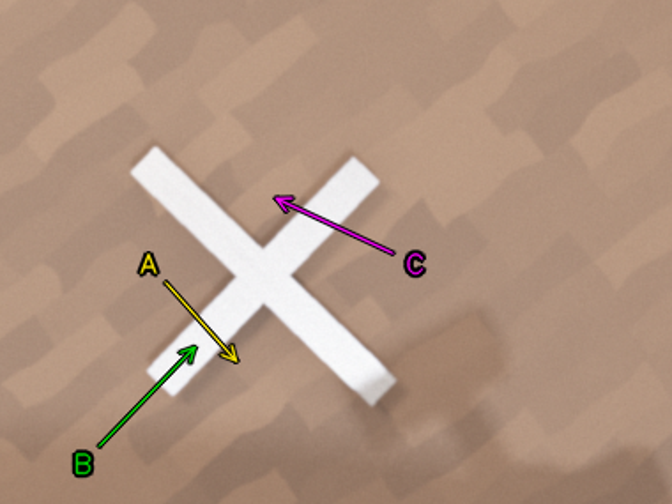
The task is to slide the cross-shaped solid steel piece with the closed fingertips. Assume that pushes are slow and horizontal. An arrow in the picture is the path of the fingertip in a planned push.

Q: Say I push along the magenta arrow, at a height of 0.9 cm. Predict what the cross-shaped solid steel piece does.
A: It slides, and turns counterclockwise by about 25° (seen from above).

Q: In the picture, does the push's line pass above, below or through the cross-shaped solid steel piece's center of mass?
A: Above it

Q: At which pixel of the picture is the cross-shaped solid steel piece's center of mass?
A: [263, 275]

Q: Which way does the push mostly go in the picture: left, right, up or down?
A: left

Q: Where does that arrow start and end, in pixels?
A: From [392, 253] to [276, 198]
